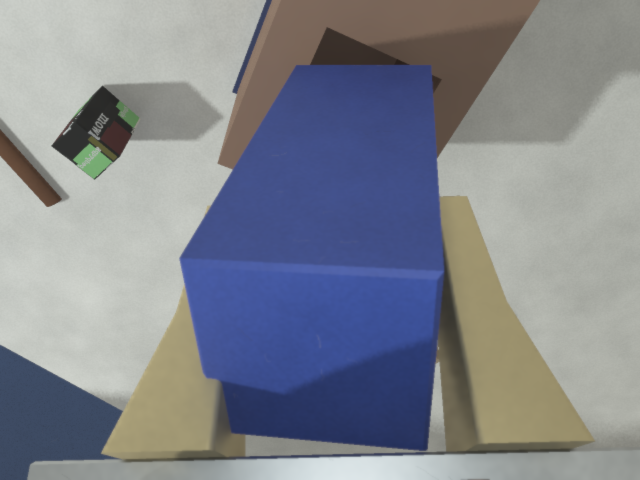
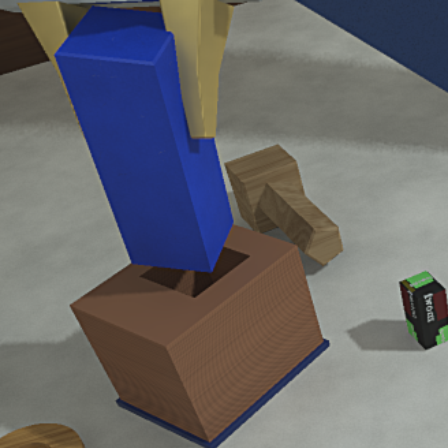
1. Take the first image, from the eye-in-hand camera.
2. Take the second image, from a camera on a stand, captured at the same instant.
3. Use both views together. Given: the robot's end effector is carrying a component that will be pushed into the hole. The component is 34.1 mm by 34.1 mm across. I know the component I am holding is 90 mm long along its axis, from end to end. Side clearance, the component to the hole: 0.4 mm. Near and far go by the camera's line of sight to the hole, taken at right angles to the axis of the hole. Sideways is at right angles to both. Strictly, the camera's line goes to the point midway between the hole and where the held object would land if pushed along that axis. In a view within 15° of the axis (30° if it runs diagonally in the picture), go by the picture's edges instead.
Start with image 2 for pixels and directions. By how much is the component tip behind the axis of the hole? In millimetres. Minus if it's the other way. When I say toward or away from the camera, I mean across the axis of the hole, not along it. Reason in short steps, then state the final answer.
Image 2: tip at [184, 243], hole at [195, 266]
Image 1: tip at [362, 127], hole at [357, 108]
Let g be the gap along the axis, d the offset away from image 2's camera, and s the offset to the right in image 2
s ≈ -0.8 mm
In image 2 it looks 10.0 mm out along the axis: 0.86 g + 0.5 d = 10.0
In image 1 it looks 5.0 mm out along the axis: 0.43 g + 0.82 d + 0.38 s = 5.0
Solving: g = 11.3 mm, d = 0.5 mm
Answer: 0.5
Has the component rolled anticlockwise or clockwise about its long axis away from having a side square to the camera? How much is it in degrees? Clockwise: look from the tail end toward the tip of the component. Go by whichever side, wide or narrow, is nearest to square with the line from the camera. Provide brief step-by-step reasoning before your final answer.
Across its tip, its midline runs from [147, 239] to [221, 247]
Square to the camera, that would run from [145, 251] to [222, 236]
So it's rolled about 28° clockwise
Answer: clockwise, 28°
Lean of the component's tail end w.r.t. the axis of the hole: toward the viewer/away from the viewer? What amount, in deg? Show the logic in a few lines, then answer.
If it were straight, the component would be seen about 61° from end-on
It's seen about 53° from end-on
Its tail end leans 61 - 53 = 8° toward the viewer, so its tip points away from the viewer
Answer: toward, 8°
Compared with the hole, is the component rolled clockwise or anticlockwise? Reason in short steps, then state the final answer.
Across its tip, its midline runs from [147, 239] to [221, 247]
Matched to the hole, that would run from [156, 229] to [212, 258]
So it's rolled about 27° anticlockwise
Answer: anticlockwise
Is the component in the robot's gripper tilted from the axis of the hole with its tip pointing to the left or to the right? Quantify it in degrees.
left, 4°
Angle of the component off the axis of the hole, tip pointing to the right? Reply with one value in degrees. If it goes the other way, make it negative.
-4
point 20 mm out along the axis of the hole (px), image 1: [360, 142]
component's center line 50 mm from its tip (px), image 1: [342, 222]
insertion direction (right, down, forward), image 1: [0.00, -0.61, 0.79]
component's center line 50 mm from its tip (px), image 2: [152, 137]
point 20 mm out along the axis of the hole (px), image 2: [179, 225]
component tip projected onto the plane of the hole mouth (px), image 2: [193, 265]
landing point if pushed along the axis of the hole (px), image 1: [360, 109]
